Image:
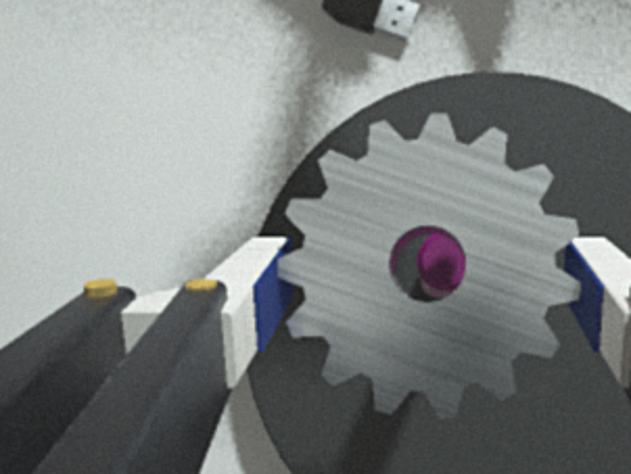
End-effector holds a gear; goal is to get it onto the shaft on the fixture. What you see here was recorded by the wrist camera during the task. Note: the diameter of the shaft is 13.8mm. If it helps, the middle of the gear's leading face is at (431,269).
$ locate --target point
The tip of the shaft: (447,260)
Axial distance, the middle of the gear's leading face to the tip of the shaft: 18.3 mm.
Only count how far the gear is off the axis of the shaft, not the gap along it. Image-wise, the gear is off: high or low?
Low
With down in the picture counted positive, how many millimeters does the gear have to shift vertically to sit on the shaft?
-3.3 mm
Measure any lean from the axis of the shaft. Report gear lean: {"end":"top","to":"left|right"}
{"end":"top","to":"left"}
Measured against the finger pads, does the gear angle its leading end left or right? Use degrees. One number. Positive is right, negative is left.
3
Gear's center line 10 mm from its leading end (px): (428,265)
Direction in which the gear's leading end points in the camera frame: [0.05, 0.08, 1.00]
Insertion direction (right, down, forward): [0.00, 0.08, 1.00]
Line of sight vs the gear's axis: 5 degrees
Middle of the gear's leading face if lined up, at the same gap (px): (449,253)
